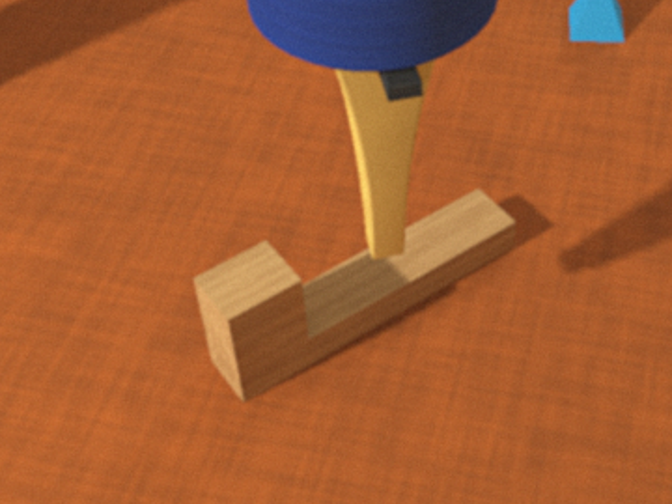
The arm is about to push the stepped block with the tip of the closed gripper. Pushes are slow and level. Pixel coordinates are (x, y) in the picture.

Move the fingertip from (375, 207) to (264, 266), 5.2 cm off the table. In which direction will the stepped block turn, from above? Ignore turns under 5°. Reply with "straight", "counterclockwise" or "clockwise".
straight
